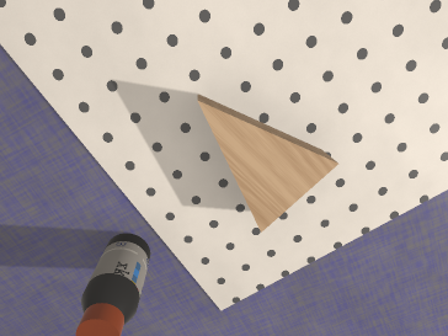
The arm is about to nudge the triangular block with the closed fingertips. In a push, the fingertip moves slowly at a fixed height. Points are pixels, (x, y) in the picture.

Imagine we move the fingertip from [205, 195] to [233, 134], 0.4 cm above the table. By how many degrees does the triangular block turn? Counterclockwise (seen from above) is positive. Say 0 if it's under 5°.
-29
